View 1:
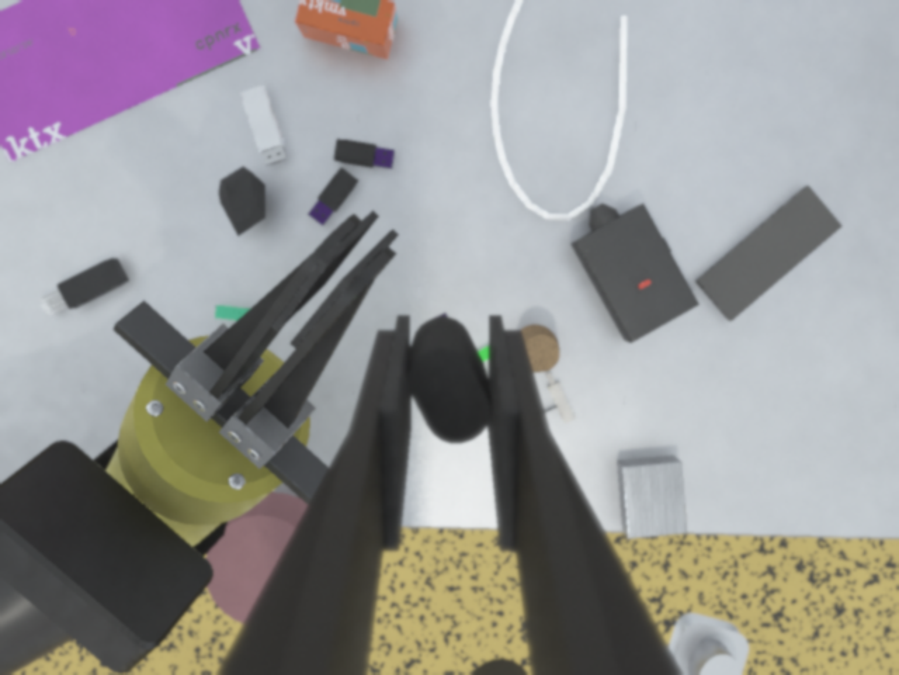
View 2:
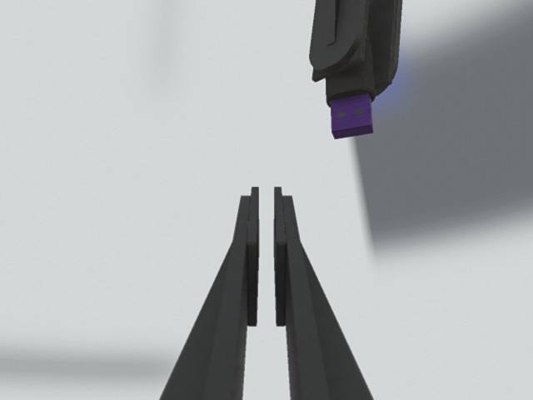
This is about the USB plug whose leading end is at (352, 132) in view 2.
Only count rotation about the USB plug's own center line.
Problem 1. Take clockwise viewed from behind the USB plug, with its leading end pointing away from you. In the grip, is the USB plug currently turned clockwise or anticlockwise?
Anticlockwise
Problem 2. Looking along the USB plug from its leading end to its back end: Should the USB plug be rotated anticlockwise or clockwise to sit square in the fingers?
Anticlockwise
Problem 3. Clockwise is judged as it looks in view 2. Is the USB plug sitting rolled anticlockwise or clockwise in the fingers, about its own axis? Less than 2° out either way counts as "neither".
Clockwise
